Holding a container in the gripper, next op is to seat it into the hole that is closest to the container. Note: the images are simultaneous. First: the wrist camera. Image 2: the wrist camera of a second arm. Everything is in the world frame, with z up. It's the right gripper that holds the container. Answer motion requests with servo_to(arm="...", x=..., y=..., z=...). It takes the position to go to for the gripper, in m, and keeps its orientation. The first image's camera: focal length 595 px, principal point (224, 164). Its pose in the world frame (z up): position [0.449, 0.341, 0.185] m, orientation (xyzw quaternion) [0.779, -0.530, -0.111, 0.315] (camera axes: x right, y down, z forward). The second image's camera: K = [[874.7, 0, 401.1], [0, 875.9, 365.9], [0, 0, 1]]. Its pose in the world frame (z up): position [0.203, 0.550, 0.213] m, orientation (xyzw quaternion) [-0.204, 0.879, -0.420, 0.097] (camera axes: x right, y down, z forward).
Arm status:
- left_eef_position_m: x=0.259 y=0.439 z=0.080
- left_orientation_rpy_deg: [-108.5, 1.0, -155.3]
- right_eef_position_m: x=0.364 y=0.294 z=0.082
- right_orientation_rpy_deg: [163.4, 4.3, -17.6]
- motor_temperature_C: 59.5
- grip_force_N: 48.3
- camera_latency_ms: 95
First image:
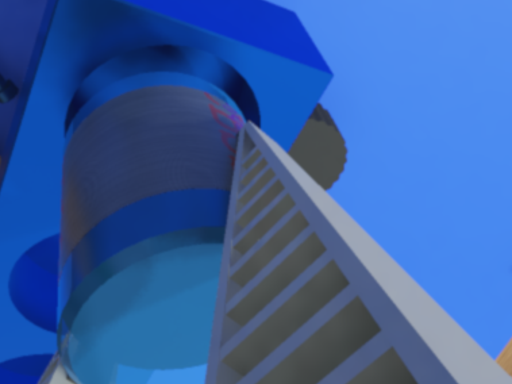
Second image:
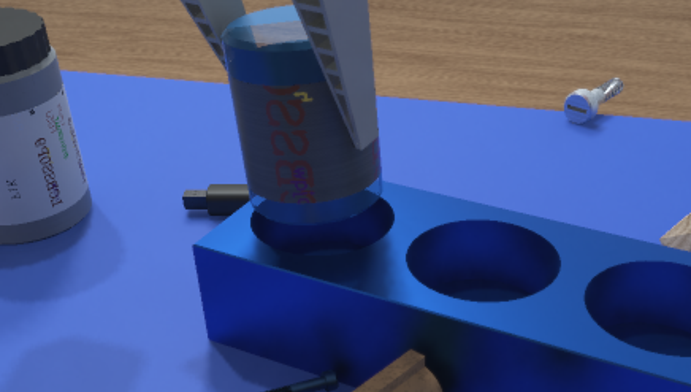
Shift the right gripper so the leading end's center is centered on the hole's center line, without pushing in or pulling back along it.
servo_to(arm="right", x=0.364, y=0.291, z=0.082)
